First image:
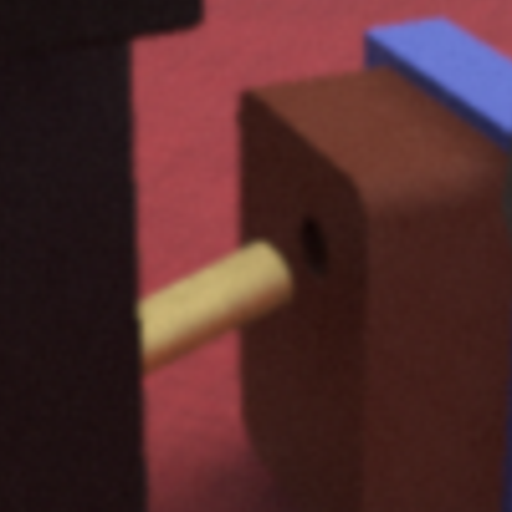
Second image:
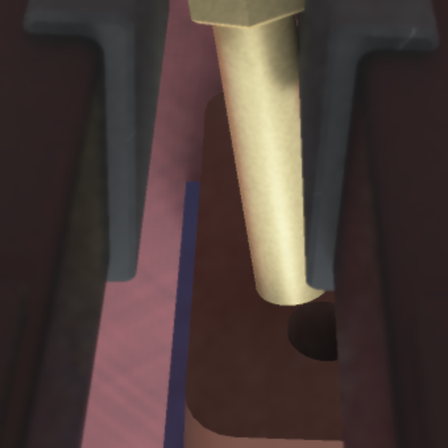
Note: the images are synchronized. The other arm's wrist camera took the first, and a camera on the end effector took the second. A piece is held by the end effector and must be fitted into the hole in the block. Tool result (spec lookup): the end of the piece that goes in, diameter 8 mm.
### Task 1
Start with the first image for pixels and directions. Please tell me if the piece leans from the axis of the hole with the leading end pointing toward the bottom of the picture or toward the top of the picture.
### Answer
up

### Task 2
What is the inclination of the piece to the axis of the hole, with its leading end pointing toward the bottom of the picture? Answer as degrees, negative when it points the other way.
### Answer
-15

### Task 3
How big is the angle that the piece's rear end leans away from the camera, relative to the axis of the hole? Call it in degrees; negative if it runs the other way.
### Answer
-4

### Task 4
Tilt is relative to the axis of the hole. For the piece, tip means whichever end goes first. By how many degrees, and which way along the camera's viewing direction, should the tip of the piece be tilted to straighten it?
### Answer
4° toward the camera

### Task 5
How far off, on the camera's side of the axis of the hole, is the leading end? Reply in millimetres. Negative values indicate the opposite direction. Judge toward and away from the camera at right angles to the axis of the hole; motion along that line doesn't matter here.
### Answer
+3.3

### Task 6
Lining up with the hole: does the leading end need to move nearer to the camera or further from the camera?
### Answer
further
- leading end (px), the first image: [272, 272]
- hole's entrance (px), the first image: [314, 247]
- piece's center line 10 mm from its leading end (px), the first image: [203, 308]
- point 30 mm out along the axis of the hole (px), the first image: [82, 293]
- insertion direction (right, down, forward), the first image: [0.93, -0.16, 0.31]
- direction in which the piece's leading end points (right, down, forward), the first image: [0.83, -0.40, 0.38]
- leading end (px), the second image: [293, 281]
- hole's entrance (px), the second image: [324, 330]
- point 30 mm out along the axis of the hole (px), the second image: [349, 114]
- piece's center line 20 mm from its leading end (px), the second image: [268, 113]
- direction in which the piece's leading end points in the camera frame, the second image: [0.13, 0.92, 0.37]
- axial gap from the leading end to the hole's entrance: 7.3 mm
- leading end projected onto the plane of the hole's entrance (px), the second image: [289, 328]
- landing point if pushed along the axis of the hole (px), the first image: [327, 260]
